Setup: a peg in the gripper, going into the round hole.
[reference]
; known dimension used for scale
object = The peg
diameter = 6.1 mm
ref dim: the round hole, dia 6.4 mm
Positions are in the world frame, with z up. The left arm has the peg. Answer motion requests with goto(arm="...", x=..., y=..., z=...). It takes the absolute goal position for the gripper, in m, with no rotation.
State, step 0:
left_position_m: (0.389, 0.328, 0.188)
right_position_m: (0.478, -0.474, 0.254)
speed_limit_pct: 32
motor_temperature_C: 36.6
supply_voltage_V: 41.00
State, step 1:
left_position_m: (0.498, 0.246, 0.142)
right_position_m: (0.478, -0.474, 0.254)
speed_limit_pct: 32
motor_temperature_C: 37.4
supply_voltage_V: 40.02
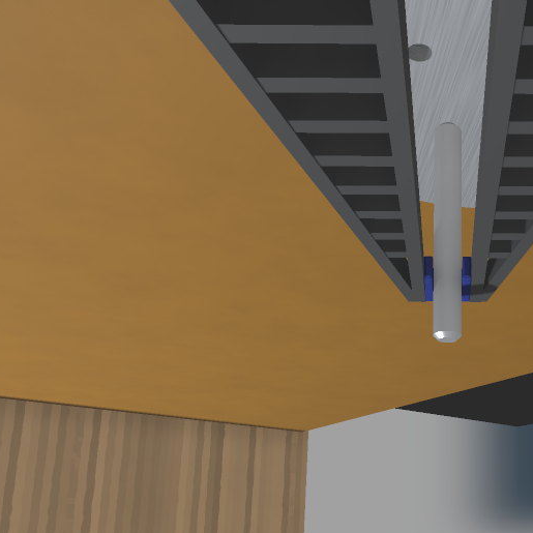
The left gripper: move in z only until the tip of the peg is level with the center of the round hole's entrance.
goto(arm="left", x=0.498, y=0.246, z=0.116)

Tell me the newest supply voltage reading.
40.02 V

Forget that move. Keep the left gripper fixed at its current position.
goto(arm="left", x=0.498, y=0.246, z=0.142)
